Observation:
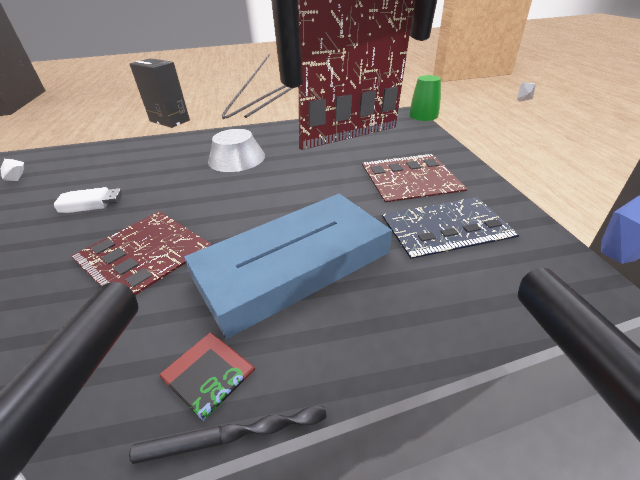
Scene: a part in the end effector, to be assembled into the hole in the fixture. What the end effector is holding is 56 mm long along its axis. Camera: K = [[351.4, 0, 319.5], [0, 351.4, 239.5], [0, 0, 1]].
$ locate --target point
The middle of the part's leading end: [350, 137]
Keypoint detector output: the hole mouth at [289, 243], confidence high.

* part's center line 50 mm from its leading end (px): [360, 15]
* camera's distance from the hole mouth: 18.0 cm
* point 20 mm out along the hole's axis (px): [285, 210]
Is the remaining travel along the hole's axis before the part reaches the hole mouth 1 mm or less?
no
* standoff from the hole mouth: 44.1 mm
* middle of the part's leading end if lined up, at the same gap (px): [279, 164]
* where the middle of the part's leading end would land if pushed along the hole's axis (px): [350, 212]
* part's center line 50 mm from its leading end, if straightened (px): [352, 15]
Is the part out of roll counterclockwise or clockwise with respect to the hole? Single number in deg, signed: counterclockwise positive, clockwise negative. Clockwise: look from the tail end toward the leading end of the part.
0
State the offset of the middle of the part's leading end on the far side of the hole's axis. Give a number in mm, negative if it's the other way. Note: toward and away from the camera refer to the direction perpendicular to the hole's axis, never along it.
+23.8
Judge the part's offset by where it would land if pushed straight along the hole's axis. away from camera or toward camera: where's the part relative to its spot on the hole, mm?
away from camera, 23.8 mm
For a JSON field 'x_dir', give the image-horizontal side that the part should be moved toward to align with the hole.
left
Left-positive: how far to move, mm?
33.3 mm
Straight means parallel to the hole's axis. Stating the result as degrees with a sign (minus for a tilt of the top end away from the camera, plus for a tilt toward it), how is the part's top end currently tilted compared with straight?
-2°
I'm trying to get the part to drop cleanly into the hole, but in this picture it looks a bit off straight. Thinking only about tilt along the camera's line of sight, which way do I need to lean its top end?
Toward the camera
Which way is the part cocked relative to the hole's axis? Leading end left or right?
left
